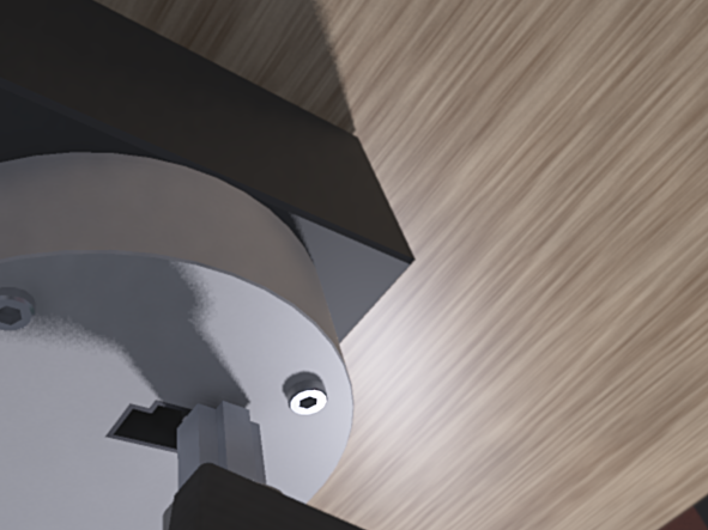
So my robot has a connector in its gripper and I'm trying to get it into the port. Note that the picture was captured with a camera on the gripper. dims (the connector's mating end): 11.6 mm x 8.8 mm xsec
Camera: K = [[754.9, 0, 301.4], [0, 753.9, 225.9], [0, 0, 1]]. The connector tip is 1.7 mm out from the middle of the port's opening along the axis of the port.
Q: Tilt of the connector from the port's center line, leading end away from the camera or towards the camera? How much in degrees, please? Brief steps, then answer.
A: Leading end at (218, 425)
10 mm back along its center line: (222, 476)
If it were straight, that would be at (225, 478)
The difference has a component of 2.3 px towards the camera
At about 3.78 px/mm, that's 2.3 / 3.78 = 0.6 mm
Its rear end leans asin(0.6 / 10) = 3° that way, so its leading end points away from the camera
So: 3 degrees away
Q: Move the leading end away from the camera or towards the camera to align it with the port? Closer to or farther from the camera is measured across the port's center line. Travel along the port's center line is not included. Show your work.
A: Leading end at (218, 425), port at (156, 429)
Gap along the axis ≈ 1.7 mm
Pushed straight in, it lands at (217, 416)
Its miss has a component of 5.0 px towards the camera
Scale that way ≈ 3.79 px/mm
Offset = 5.0 / 3.79 = 1.3 mm
So: Away
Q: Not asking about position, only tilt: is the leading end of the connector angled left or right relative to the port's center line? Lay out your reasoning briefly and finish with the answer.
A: Leading end at (218, 425)
10 mm back along its center line: (222, 476)
If it were straight, that would be at (225, 478)
The difference has a component of 3.4 px left
At about 6.59 px/mm, that's 3.4 / 6.59 = 0.5 mm
Its rear end leans asin(0.5 / 10) = 3° that way, so its leading end points right
So: Right
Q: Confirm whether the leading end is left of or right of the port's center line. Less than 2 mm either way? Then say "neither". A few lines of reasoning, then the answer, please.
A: Leading end at (218, 425), port at (156, 429)
Gap along the axis ≈ 1.7 mm
Pushed straight in, it lands at (217, 416)
Its miss has a component of 62.0 px right
Scale that way ≈ 6.17 px/mm
Offset = 62.0 / 6.17 = 10.0 mm
So: Right
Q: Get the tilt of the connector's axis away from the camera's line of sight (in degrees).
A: 49
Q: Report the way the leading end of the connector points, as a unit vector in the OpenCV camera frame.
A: [-0.14, -0.57, 0.81]
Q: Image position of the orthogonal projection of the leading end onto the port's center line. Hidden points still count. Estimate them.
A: (157, 438)
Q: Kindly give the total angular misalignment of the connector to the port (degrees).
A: 5
